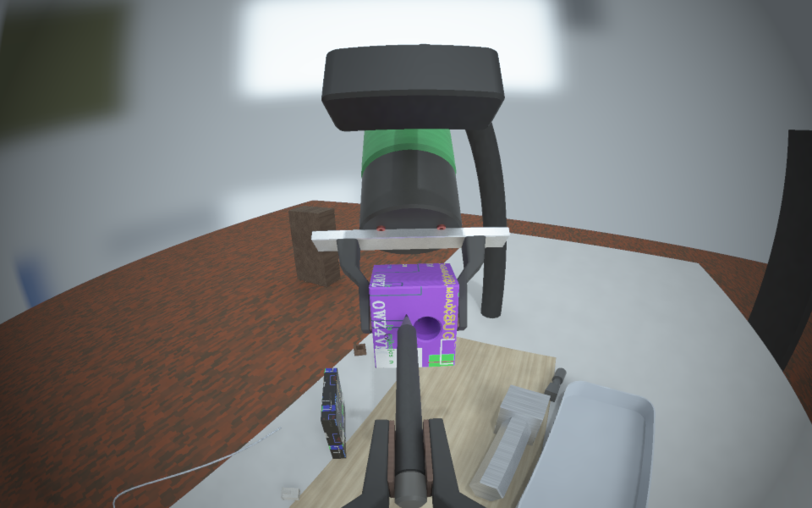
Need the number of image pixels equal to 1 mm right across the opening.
2.0

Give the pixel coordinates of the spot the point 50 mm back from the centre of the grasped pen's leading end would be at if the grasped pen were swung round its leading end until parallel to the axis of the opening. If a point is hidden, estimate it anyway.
(408, 383)

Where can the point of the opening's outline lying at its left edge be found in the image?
(412, 330)

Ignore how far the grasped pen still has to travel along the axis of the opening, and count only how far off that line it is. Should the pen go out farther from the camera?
Yes

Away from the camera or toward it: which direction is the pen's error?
Toward the camera.

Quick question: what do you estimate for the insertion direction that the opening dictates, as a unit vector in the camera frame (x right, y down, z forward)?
[-0.02, -0.31, 0.95]

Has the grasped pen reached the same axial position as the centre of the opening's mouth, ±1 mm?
yes

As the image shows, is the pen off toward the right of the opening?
No

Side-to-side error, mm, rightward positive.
-9.4 mm

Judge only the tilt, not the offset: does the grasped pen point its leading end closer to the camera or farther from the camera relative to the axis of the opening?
closer

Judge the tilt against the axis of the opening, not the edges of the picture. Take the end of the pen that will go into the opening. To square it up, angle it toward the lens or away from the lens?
Away from the lens

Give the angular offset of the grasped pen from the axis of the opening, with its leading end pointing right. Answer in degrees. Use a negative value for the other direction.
0.7

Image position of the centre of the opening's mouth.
(426, 329)

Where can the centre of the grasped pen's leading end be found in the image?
(406, 314)

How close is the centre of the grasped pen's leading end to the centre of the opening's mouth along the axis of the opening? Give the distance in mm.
0.4 mm

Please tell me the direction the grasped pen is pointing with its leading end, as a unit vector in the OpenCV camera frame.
[-0.01, -0.37, 0.93]

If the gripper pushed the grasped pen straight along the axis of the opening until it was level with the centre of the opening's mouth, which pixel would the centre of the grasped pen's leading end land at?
(406, 314)

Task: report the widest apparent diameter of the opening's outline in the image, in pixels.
28 px

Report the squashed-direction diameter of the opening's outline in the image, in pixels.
24 px
